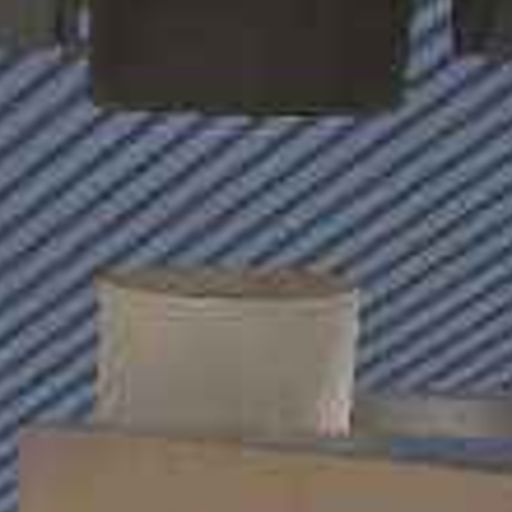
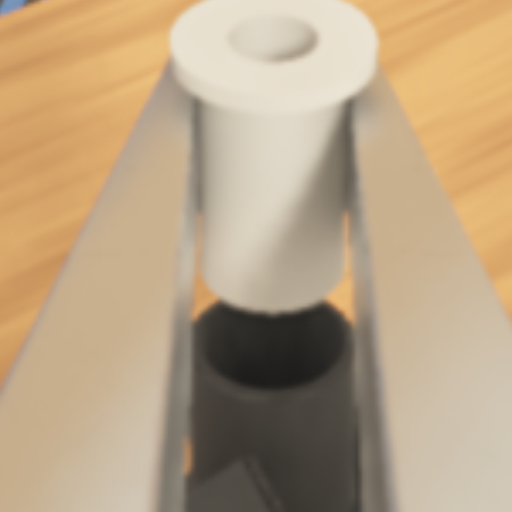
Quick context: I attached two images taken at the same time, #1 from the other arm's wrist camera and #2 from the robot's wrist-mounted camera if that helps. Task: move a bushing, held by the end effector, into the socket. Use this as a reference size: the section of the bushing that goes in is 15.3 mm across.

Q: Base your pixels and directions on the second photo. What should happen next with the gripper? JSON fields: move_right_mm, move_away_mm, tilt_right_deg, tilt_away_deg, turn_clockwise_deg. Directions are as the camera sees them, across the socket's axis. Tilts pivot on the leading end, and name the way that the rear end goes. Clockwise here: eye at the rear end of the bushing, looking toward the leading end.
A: {"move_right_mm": -0.1, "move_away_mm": 0.0, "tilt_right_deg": 0, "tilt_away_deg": 0, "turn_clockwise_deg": 0}
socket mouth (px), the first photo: (243, 108)
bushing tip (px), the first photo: (230, 281)
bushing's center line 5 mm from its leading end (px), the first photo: (224, 367)
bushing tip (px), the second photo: (272, 262)
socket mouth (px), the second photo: (272, 338)
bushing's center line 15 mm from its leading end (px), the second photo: (273, 139)
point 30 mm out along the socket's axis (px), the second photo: (272, 93)
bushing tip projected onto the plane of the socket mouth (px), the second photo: (272, 338)
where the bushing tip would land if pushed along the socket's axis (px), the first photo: (242, 108)
